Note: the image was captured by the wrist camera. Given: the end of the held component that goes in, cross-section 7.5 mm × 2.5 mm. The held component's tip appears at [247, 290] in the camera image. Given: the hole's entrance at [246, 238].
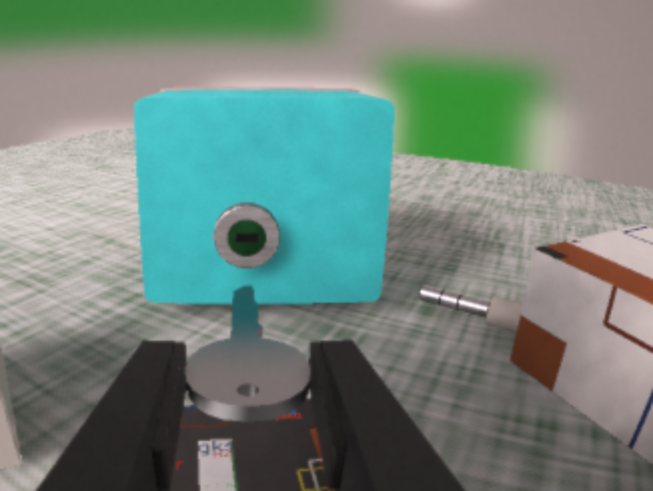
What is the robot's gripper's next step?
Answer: It's lined up and straight, so push it straight in.

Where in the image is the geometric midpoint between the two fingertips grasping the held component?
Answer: [247, 361]

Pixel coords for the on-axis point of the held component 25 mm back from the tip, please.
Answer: [247, 338]

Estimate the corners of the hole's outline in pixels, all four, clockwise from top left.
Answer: [234, 233], [258, 233], [258, 242], [234, 242]

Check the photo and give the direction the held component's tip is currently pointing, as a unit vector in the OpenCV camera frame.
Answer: [0.01, -0.27, 0.96]

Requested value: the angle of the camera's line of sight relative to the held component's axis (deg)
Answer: 25 degrees

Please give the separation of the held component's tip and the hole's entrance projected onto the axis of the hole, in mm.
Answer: 41.9 mm

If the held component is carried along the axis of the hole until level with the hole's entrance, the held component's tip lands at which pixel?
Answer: [247, 238]
